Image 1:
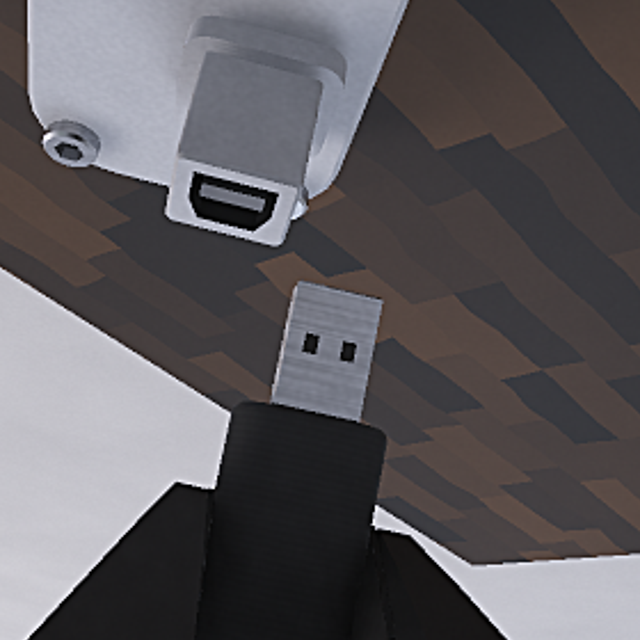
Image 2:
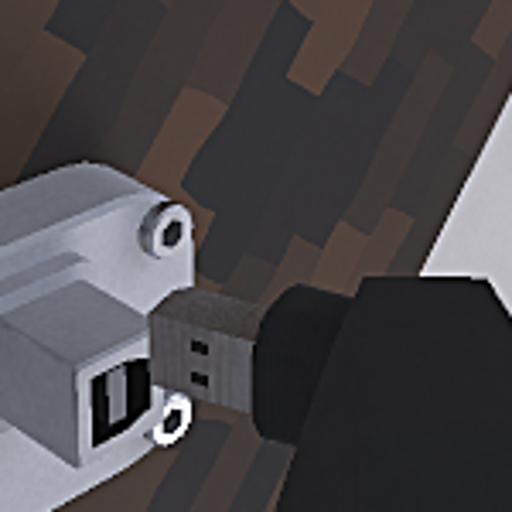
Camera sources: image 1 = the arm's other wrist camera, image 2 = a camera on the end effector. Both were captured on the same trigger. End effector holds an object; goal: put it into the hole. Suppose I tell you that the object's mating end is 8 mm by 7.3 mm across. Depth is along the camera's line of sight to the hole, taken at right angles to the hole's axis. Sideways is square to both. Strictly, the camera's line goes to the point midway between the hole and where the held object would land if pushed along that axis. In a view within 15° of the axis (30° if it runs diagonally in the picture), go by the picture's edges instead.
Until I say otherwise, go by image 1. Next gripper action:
Swing the object's back end 17.2° toward the viewer, pivoting on its tip. Shift the object 11.7 mm to the left and 0.5 mm toward the viewer. Then push it straight in.
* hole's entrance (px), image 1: (230, 204)
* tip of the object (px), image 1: (335, 296)
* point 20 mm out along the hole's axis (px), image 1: (187, 385)
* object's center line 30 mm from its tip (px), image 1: (271, 612)
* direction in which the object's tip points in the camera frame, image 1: [0.20, -0.96, 0.18]
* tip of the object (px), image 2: (168, 329)
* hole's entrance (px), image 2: (122, 397)
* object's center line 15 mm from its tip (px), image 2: (306, 367)
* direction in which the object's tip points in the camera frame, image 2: [-0.93, -0.18, 0.31]
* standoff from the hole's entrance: 7.5 mm
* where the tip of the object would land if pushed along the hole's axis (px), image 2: (117, 299)
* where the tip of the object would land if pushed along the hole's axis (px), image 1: (346, 231)
